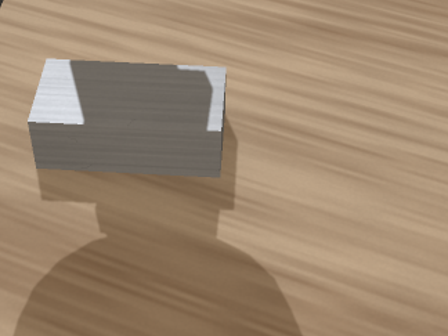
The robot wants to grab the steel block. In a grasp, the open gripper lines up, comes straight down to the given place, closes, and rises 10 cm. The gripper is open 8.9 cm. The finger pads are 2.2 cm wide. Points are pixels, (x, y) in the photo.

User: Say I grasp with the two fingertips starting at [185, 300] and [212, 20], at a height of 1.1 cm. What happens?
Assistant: It's held firmly, and lifts cleanly.
